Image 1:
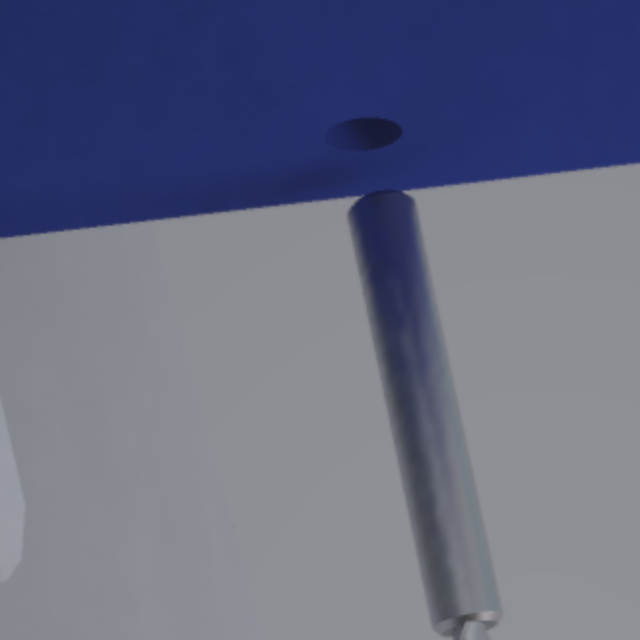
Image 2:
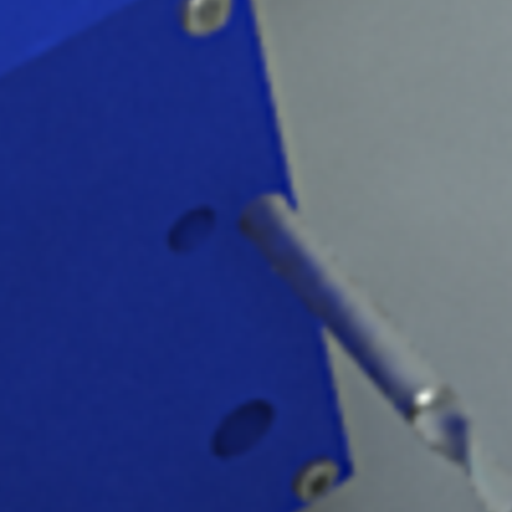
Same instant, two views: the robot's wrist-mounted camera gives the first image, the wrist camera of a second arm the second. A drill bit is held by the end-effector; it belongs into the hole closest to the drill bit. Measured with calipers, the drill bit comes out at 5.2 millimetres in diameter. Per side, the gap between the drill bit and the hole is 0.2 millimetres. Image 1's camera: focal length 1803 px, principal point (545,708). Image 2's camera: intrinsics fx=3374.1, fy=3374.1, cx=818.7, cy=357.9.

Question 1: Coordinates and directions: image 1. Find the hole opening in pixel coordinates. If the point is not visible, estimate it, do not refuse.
(363,134)

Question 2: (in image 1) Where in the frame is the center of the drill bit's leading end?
(380,203)

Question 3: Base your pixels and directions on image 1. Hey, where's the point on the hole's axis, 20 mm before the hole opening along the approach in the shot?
(395,411)

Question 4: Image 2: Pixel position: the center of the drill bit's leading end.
(260,212)

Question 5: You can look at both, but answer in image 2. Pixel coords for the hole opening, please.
(191,230)

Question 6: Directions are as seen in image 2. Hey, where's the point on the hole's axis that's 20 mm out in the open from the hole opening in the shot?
(309,355)

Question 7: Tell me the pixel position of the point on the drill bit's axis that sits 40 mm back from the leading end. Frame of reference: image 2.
(477,459)

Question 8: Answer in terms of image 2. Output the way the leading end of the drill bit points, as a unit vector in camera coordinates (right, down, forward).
[-0.59, -0.58, 0.56]

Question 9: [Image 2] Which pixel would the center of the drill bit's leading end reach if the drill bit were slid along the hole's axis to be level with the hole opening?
(244,196)

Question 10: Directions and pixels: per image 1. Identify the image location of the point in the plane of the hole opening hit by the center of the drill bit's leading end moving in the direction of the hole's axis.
(376,168)

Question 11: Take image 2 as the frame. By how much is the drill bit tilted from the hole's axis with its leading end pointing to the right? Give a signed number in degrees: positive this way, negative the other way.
2

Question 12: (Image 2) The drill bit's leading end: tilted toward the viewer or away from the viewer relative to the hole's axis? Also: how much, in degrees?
away, 6°

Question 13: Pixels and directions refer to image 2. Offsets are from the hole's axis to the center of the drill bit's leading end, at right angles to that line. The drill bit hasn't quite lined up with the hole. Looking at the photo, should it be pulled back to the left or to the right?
It should be pulled back to the left.

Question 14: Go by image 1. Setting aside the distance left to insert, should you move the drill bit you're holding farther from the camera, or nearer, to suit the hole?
Nearer

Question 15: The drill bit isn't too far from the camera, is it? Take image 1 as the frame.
Yes, it is.

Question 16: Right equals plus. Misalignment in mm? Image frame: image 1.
1 mm

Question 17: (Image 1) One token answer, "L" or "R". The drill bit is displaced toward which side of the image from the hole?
R
